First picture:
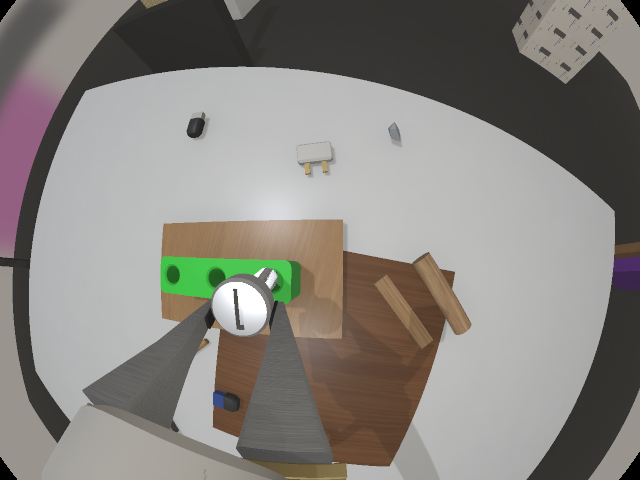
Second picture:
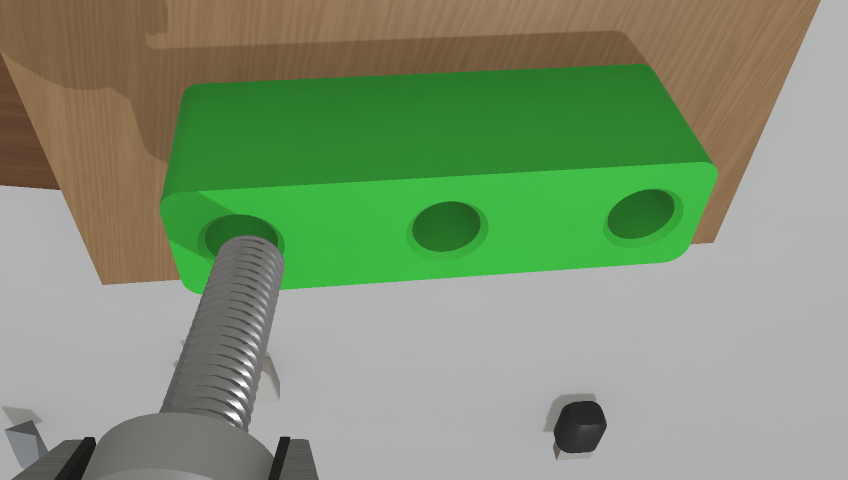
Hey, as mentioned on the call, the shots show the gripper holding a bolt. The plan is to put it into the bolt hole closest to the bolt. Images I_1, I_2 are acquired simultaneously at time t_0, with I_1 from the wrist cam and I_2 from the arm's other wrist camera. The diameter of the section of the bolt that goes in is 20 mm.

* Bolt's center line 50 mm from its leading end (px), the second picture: (213, 391)
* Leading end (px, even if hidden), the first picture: (267, 277)
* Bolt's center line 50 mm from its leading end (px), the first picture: (254, 292)
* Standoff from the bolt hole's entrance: 3 mm
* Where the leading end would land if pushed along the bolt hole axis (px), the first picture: (268, 277)
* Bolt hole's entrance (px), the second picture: (241, 245)
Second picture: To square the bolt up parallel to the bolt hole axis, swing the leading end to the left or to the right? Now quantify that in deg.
Left, 8°
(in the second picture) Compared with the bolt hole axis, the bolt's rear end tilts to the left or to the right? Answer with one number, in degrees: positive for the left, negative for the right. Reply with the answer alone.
+8
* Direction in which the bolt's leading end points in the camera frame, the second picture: [-0.01, -0.58, 0.81]
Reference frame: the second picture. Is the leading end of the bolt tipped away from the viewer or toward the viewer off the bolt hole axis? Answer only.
Away
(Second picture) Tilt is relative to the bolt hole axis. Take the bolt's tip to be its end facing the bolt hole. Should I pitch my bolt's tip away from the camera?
No.
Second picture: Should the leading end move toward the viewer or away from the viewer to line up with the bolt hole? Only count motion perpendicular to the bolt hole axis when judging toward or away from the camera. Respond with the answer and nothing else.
Toward
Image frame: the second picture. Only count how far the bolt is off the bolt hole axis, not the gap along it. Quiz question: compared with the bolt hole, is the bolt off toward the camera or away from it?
Away from it
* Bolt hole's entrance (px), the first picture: (271, 281)
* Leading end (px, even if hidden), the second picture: (251, 261)
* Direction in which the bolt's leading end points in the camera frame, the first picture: [-0.01, -0.06, 1.00]
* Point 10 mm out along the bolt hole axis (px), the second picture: (239, 271)
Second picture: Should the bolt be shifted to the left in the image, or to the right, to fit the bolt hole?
It should be shifted to the left.
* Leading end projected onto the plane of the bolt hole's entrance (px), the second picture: (251, 253)
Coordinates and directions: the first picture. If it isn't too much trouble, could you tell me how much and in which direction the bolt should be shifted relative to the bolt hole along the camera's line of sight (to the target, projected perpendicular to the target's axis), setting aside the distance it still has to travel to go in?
2 mm toward the camera
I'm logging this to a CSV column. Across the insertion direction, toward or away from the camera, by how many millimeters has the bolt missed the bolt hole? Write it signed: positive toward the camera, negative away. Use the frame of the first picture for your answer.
-2
